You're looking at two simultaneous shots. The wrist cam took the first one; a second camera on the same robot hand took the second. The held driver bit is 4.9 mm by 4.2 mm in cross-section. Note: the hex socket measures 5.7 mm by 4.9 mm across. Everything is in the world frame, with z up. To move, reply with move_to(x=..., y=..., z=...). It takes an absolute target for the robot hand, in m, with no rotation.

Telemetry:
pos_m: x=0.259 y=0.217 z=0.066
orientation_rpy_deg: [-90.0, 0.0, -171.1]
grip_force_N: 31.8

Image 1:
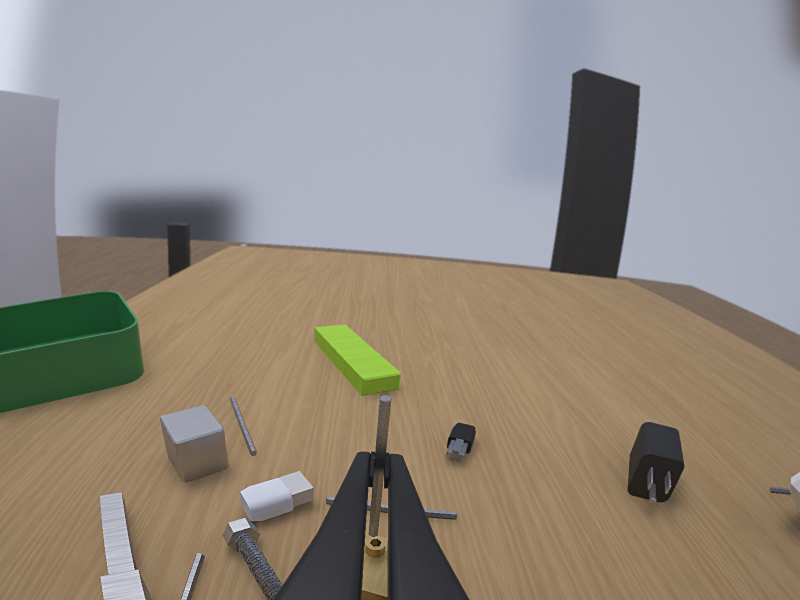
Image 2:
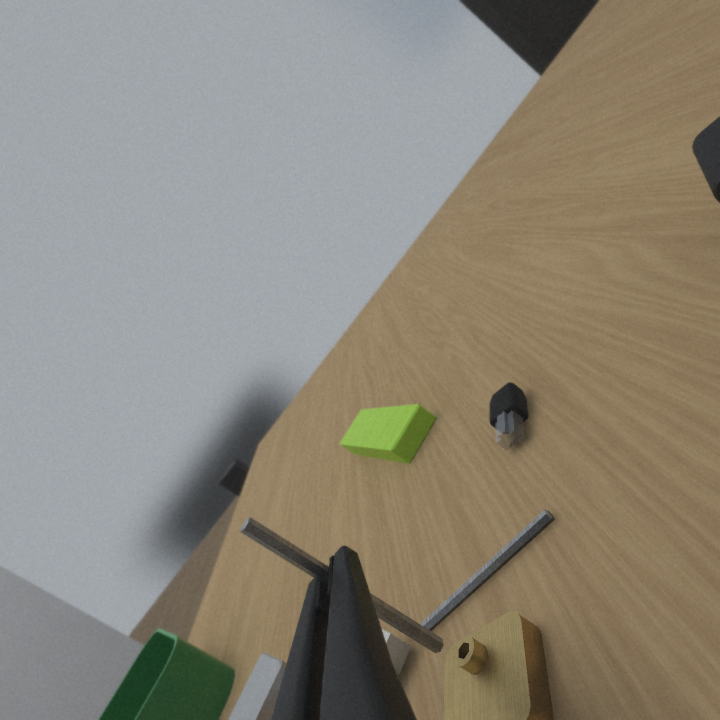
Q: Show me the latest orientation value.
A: [-90.0, 0.0, -171.1]
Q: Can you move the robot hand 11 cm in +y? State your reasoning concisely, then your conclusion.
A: Now at x=0.259 y=0.217 z=0.066
Move by x=0.000 y=0.110 z=0.000
x: 0.259 + 0.000 = 0.259
y: 0.217 + 0.110 = 0.327
z: 0.066 + 0.000 = 0.066
Final answer: move_to(x=0.259, y=0.327, z=0.066)
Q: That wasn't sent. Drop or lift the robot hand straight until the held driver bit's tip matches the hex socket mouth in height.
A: move_to(x=0.259, y=0.217, z=0.057)
